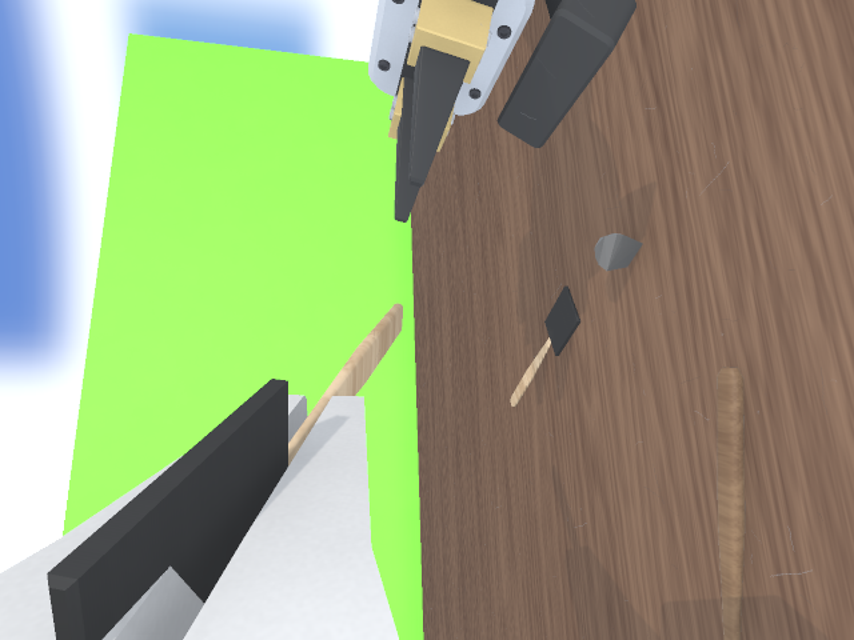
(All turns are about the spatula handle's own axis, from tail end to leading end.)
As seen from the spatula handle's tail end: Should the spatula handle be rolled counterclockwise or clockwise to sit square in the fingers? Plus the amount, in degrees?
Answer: Counterclockwise, 4°
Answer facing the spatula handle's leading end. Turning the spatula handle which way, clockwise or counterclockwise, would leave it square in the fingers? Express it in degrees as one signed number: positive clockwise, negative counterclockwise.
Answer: +4
